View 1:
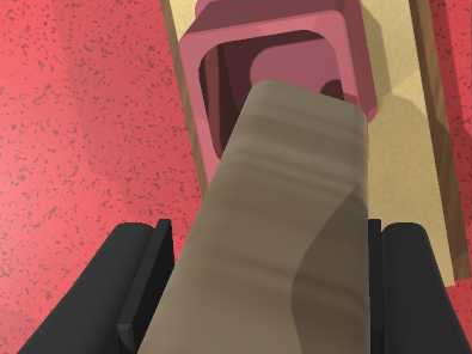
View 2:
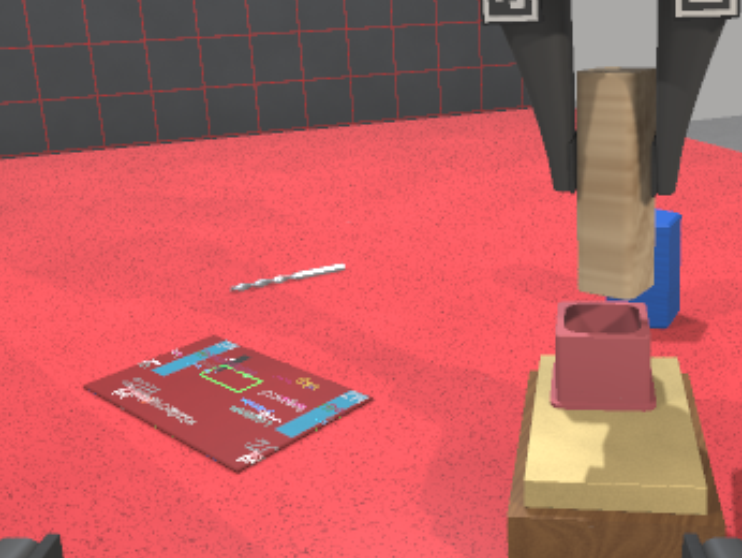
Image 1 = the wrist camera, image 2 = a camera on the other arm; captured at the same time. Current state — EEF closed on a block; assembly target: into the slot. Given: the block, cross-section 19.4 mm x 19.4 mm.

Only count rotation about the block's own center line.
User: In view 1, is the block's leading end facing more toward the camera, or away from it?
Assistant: Away

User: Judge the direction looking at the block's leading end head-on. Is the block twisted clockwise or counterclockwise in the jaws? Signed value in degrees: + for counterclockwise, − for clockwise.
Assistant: 17.8
